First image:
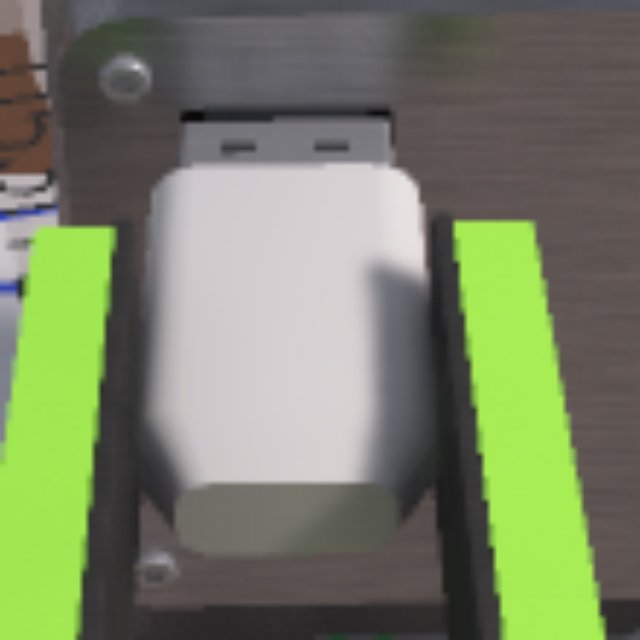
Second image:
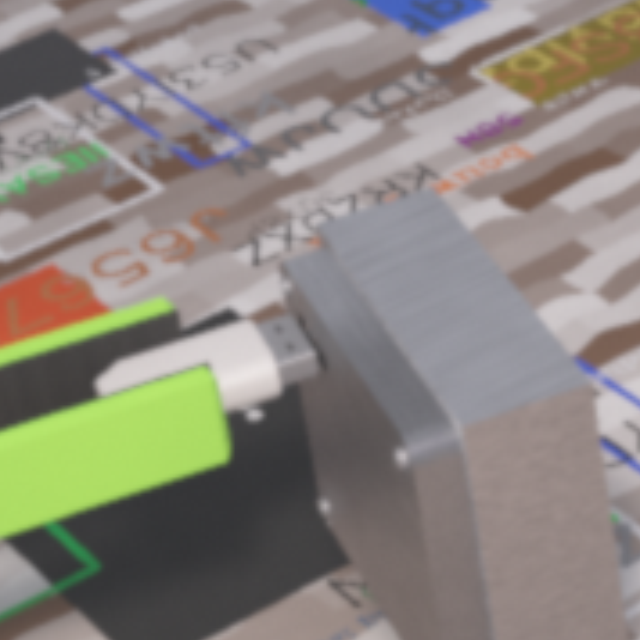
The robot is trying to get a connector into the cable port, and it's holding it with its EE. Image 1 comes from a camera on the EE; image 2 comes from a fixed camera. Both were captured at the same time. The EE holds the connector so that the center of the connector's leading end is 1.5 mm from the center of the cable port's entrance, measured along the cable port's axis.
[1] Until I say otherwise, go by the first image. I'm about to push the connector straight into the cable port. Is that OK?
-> Yes. It's lined up and straight, so slide it straight in.
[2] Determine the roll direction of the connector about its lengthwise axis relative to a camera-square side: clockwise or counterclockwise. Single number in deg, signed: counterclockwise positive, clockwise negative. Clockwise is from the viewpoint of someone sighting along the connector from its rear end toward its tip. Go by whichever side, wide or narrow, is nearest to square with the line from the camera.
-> +1
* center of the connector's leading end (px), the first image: (285, 146)
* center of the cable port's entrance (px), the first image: (286, 138)
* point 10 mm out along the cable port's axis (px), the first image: (287, 210)
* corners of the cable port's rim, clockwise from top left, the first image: (178, 109), (393, 106), (392, 167), (181, 170)
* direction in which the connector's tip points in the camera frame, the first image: [-0.01, -0.54, 0.84]
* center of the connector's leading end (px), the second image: (305, 343)
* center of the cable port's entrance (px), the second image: (312, 342)
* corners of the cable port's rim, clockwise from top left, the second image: (296, 309), (324, 349), (328, 375), (301, 334)
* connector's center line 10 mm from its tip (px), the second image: (259, 358)
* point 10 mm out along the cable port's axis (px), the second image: (266, 357)
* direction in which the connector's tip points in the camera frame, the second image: [0.92, -0.25, 0.29]
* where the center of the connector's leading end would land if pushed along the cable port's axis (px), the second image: (312, 340)
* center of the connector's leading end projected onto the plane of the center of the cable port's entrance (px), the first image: (285, 136)
